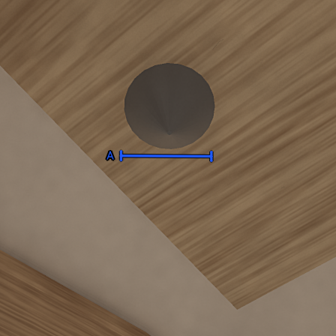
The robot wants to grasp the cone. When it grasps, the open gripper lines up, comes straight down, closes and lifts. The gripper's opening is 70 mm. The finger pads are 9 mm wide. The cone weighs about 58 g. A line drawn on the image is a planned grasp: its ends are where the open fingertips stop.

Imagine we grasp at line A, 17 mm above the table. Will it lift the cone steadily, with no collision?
No
